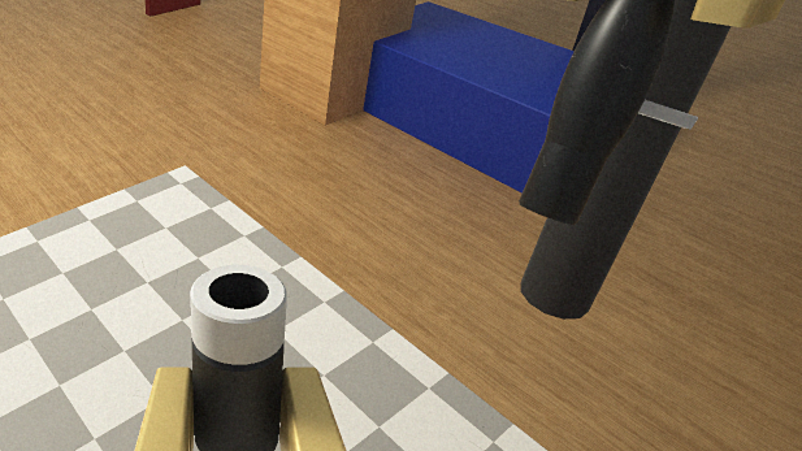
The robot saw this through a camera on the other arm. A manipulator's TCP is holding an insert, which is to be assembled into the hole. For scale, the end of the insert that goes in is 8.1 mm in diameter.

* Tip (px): (546, 213)
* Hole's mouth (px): (238, 290)
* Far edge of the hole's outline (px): (246, 273)
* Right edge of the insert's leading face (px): (574, 223)
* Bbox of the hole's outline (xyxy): [208, 273, 268, 309]
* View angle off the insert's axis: 83°
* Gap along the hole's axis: 13.1 mm
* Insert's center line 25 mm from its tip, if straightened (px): (590, 41)
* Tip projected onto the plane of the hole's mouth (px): (527, 288)

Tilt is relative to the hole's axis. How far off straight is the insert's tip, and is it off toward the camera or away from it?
17°, toward the camera

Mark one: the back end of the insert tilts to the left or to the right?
right

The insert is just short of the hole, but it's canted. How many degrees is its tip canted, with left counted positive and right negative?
+13°

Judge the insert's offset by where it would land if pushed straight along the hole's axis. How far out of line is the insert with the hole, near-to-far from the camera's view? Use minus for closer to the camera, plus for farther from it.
+13.4 mm

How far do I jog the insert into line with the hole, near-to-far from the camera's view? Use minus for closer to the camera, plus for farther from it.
-13.4 mm
